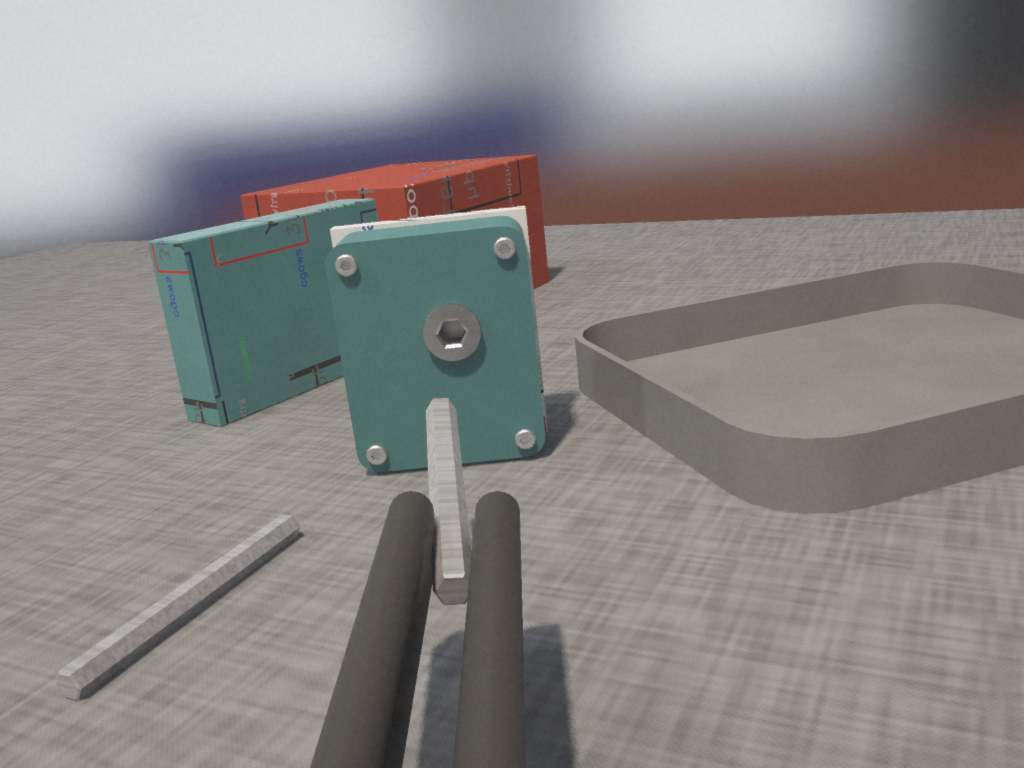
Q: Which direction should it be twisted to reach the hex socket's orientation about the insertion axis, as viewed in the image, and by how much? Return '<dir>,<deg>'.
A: counterclockwise,6
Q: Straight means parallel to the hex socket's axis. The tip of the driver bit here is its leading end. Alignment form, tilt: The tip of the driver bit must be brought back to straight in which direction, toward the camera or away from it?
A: The tip must be brought back 5° away from the camera.
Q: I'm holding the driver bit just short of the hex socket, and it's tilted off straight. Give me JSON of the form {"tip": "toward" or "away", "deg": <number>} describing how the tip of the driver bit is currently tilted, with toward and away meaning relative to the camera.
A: {"tip": "toward", "deg": 5}
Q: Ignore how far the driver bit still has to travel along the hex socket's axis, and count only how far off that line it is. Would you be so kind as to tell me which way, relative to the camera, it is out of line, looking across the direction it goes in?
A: Away from the camera
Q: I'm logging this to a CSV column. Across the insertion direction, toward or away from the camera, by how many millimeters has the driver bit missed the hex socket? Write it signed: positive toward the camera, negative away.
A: -5.8
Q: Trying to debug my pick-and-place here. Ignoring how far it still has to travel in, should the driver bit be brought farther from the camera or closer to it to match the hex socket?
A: Closer
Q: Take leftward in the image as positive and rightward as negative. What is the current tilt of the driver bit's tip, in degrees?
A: 6°
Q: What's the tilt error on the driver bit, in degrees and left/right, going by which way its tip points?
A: 6° left
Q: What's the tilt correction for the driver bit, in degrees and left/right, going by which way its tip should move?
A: 6° right
